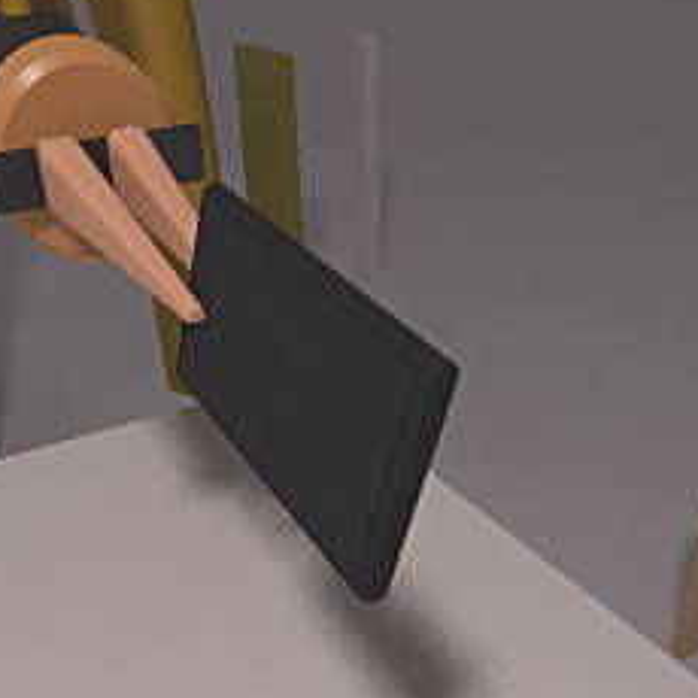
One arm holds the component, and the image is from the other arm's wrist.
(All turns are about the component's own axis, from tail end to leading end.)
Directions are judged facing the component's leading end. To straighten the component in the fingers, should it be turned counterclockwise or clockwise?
Counterclockwise

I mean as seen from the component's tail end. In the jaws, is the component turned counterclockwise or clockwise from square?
Counterclockwise

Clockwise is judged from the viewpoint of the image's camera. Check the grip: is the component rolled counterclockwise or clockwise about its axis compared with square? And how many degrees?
Clockwise, 17°

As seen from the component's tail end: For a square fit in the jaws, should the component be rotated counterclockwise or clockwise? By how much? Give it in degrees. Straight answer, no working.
Clockwise, 17°
